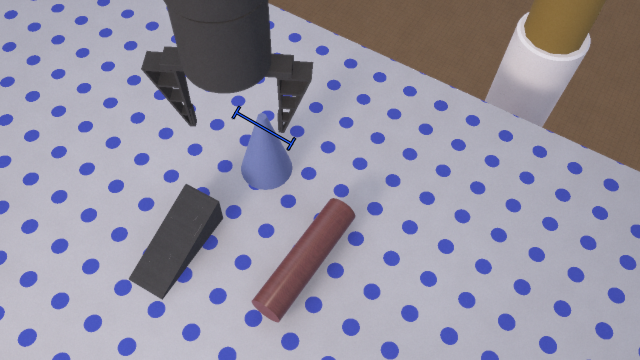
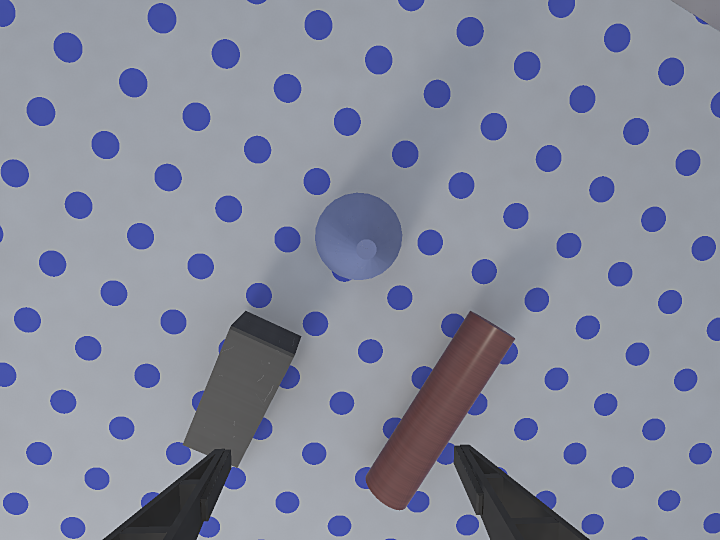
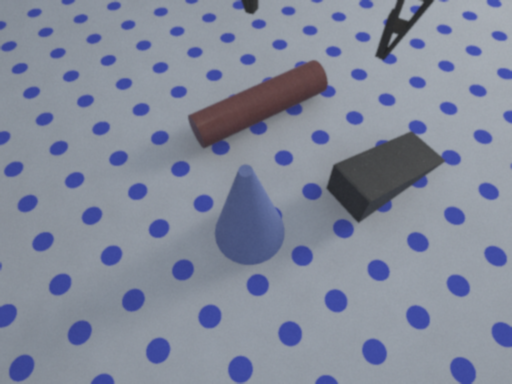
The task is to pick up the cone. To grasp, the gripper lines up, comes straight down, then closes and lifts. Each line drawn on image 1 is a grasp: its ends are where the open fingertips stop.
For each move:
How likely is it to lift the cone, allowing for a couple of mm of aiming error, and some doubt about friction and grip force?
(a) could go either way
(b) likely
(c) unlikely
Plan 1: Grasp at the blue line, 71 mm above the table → b
